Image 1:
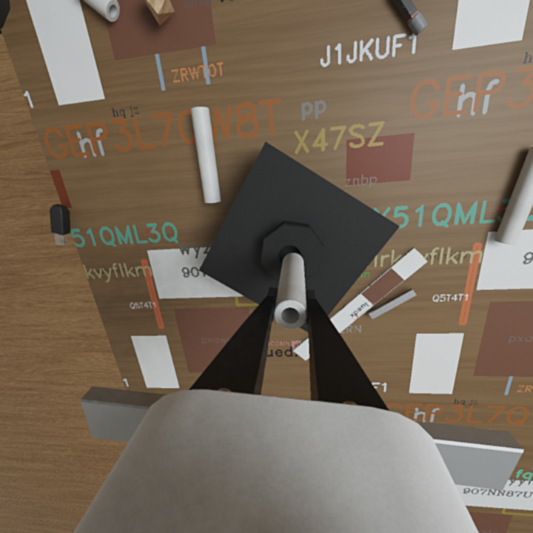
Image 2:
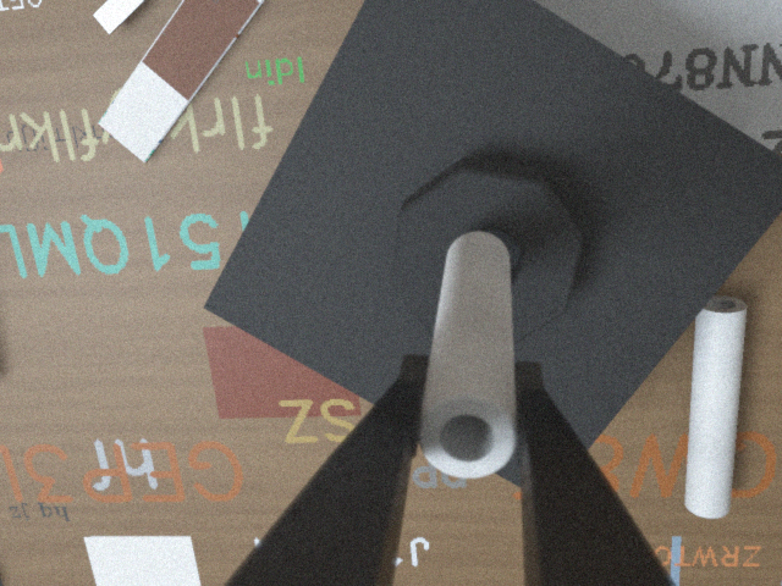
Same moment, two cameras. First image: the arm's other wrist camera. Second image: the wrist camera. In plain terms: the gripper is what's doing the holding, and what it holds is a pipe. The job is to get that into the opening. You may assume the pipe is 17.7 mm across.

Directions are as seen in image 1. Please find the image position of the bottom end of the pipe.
(293, 262)

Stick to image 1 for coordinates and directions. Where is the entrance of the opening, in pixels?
(289, 256)

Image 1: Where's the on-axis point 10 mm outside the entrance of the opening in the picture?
(289, 260)

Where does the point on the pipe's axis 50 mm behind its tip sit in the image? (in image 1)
(291, 285)

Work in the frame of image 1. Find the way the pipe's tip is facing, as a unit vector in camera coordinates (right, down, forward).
[0.11, -0.32, 0.94]

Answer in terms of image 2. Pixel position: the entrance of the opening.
(489, 261)

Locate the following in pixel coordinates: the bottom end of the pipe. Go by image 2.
(478, 261)

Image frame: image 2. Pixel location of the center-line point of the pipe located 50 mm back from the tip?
(473, 338)

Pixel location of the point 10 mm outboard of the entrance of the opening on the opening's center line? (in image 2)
(488, 273)

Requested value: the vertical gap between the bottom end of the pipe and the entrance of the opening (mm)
8.5 mm

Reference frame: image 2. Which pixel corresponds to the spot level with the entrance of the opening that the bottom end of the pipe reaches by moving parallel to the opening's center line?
(478, 252)

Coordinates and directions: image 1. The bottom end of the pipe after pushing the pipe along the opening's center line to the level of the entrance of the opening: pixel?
(293, 259)

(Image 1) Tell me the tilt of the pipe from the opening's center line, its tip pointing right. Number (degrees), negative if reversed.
0

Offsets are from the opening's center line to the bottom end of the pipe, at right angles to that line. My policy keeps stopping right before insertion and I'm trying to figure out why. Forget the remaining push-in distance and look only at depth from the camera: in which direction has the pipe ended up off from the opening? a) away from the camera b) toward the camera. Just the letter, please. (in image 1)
a

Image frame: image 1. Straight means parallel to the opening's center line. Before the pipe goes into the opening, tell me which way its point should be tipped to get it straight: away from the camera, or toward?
Toward
